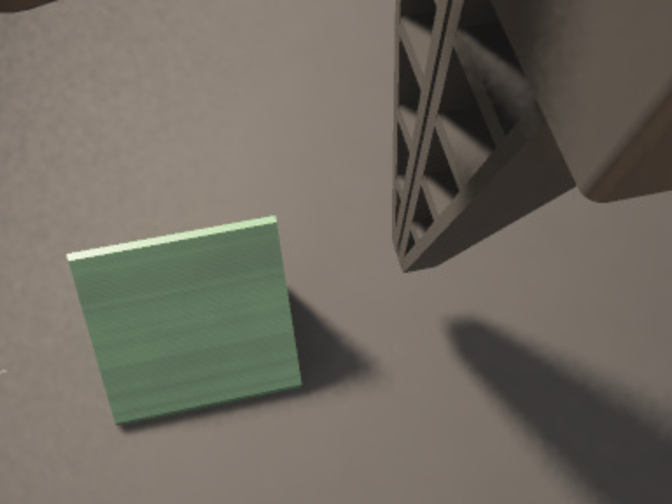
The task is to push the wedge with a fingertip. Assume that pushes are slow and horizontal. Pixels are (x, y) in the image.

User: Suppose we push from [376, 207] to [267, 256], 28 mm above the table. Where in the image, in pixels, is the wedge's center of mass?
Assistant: [192, 315]

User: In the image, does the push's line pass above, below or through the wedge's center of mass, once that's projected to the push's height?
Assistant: Through it

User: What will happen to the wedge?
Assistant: It slides along with almost no turn.
